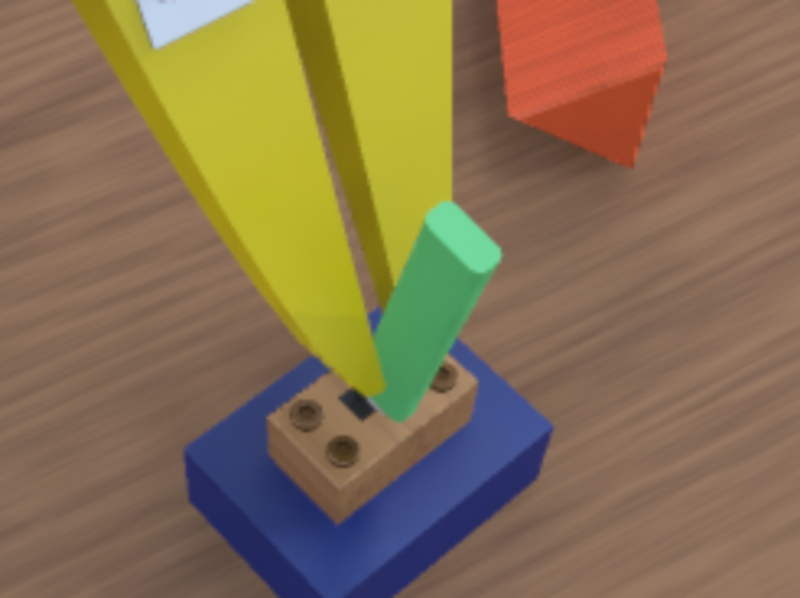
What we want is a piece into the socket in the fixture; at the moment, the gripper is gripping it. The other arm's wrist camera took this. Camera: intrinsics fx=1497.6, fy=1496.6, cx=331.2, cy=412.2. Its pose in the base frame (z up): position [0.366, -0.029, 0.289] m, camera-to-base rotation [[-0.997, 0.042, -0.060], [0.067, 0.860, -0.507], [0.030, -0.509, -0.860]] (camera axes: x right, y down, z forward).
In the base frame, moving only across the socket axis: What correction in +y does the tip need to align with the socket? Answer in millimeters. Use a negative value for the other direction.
-6.1
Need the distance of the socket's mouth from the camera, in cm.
29.2 cm
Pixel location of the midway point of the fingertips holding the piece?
(392,376)
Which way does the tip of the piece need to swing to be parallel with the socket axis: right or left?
Right
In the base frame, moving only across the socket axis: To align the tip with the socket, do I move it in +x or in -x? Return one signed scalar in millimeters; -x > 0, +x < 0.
-3.1
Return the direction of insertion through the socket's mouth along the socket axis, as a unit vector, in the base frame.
[0.00, 0.00, -1.00]
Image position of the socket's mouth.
(359,402)
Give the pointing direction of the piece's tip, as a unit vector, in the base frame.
[0.11, -0.16, -0.98]
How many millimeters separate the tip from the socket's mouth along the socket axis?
9.2 mm
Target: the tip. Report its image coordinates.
(380,404)
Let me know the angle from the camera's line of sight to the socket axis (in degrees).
31°
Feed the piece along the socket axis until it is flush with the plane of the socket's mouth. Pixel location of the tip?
(377,428)
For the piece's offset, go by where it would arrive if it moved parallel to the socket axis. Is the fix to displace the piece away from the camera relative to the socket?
Yes
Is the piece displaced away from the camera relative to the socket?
No
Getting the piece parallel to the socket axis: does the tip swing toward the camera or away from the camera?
Toward
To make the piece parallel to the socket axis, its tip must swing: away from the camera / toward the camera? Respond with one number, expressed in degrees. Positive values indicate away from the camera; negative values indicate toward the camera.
-8
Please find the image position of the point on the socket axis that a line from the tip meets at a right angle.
(361,377)
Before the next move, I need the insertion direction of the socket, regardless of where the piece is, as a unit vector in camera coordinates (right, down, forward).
[-0.03, 0.51, 0.86]
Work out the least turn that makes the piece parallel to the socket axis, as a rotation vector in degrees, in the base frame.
[10, 6, 0]
